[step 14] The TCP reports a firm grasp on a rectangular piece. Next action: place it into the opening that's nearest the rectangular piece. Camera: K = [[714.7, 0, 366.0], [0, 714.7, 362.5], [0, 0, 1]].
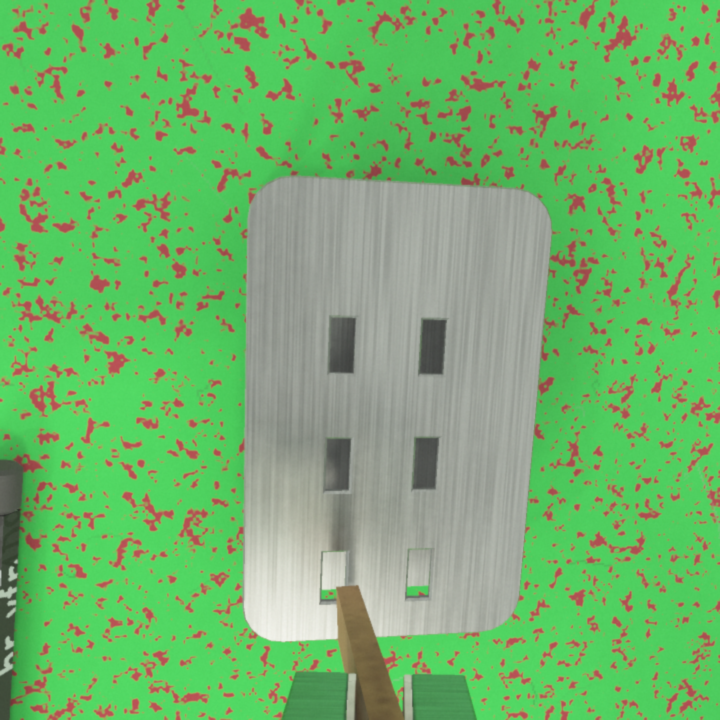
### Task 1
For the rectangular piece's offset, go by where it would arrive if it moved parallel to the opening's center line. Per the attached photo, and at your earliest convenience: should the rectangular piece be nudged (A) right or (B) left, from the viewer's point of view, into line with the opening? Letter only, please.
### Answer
B
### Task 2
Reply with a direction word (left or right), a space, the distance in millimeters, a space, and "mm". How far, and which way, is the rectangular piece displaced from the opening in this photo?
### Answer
right 1 mm
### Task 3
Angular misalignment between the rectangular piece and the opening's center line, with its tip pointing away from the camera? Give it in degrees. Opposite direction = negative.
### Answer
9.7
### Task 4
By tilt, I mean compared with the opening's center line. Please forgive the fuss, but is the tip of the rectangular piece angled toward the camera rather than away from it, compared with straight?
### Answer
No
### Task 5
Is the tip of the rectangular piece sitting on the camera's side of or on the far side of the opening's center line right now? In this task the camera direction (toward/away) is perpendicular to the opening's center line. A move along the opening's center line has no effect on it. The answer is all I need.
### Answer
far side
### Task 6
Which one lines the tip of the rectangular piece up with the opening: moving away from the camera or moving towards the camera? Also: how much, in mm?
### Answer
4 mm towards
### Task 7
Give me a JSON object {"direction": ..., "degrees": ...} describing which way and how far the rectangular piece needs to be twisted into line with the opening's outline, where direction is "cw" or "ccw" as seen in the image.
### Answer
{"direction": "cw", "degrees": 2.8}
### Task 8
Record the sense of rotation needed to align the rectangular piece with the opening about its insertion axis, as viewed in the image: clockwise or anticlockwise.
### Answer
clockwise
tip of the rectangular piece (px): (348, 612)
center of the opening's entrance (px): (334, 577)
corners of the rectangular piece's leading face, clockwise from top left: (336, 586), (358, 585), (359, 637), (337, 639)
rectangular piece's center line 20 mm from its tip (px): (358, 650)
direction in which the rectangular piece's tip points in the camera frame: [-0.12, -0.02, 0.99]
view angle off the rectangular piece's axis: 21.3°
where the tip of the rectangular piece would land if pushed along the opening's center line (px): (343, 593)
